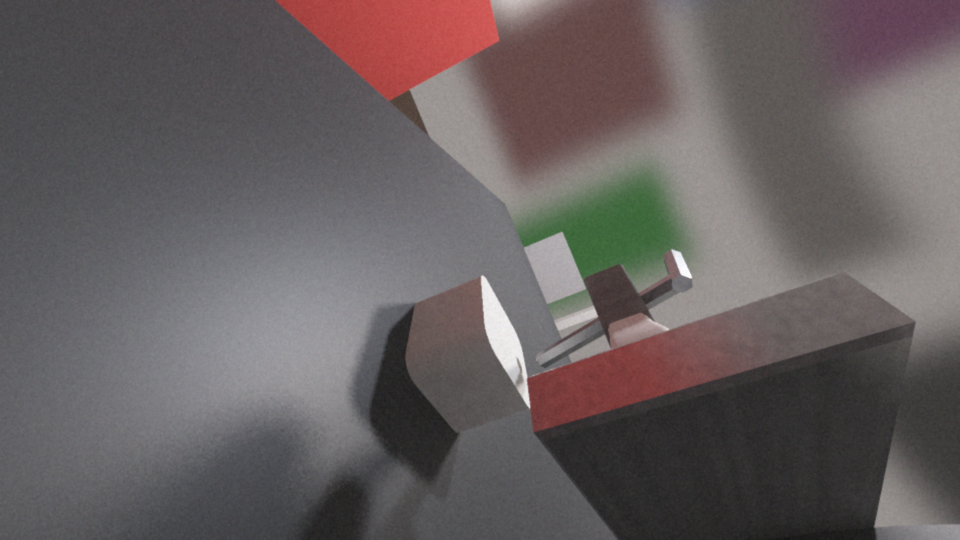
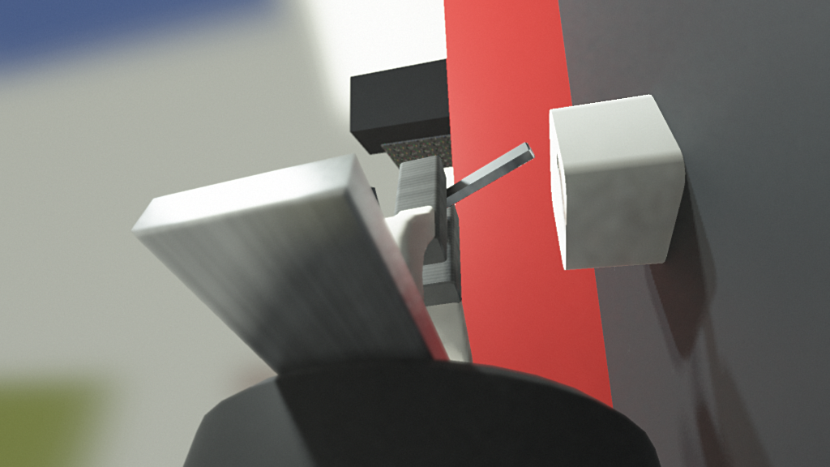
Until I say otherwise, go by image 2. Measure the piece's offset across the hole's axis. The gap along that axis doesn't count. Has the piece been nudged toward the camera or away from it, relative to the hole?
Toward it
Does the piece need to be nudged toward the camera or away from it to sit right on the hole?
Away from it
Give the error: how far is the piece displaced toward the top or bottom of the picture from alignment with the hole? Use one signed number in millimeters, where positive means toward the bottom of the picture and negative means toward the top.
-5.0 mm
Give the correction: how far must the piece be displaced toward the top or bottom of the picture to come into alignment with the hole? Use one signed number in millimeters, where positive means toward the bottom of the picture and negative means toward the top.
+5.0 mm
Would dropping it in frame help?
Yes
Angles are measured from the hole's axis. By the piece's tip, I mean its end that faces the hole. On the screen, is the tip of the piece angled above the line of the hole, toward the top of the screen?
Yes
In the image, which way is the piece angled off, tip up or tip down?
Tip up
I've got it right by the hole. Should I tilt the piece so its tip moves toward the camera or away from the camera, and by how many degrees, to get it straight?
Tip away from the camera, 7°
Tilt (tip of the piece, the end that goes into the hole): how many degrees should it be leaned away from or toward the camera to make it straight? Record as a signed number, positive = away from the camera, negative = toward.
7°
